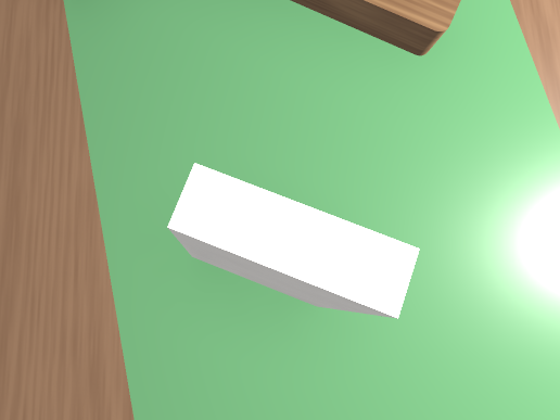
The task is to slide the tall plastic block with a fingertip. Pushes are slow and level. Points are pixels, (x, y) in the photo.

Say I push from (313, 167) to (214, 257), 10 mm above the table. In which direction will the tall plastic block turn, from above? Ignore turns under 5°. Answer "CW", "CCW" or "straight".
CCW
